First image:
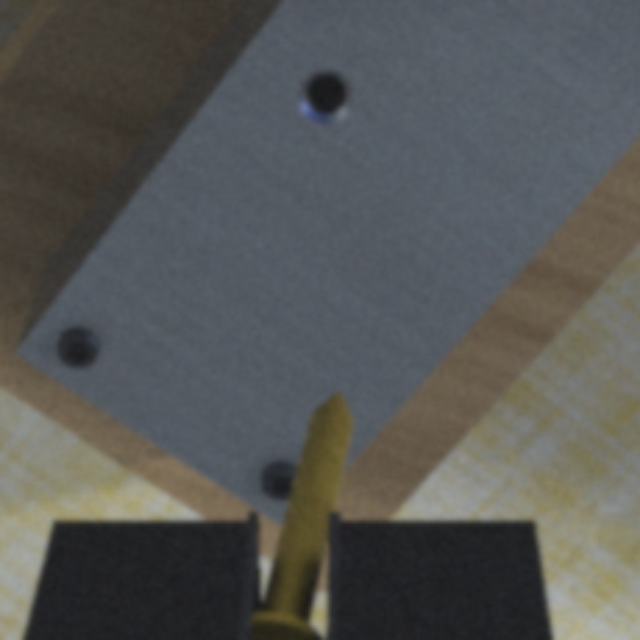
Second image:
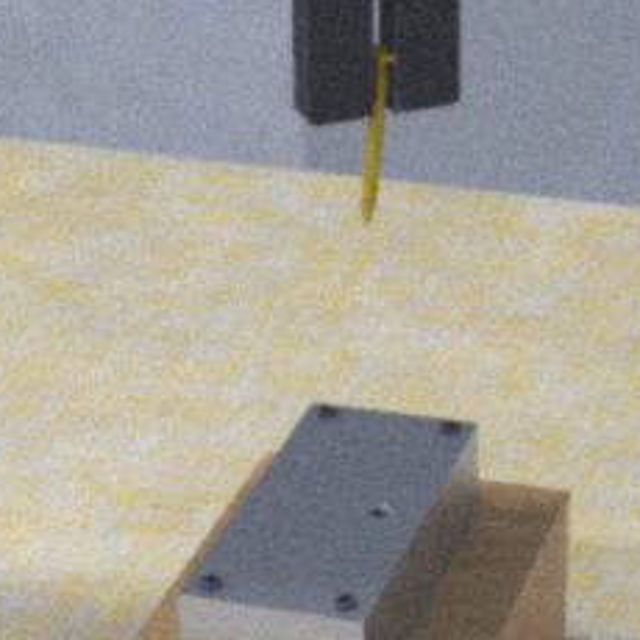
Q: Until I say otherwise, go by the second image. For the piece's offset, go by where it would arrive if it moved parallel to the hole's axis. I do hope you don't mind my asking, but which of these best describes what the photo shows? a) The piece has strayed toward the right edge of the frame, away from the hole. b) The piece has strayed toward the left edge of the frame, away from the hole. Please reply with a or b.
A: b
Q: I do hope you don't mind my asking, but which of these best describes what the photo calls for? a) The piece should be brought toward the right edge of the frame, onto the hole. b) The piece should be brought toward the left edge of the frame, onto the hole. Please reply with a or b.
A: a
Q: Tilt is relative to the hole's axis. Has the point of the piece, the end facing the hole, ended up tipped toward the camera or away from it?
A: Toward the camera
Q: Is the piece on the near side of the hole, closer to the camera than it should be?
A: No
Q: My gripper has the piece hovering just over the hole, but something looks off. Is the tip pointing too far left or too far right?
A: Too far left.
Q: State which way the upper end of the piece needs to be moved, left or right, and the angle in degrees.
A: Left, 6 degrees
